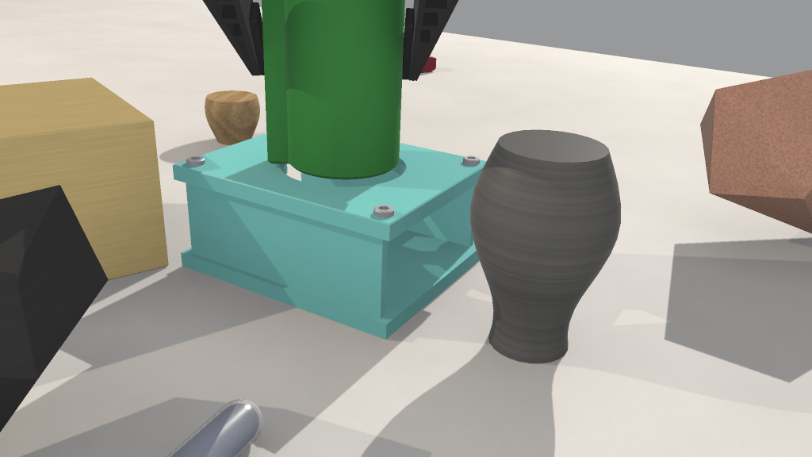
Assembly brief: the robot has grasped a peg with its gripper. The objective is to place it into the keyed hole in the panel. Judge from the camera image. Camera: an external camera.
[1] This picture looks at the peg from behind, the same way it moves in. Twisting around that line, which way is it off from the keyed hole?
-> Counterclockwise.

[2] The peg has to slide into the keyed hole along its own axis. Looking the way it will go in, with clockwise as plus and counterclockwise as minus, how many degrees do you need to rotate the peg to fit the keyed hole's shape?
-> +32.9°
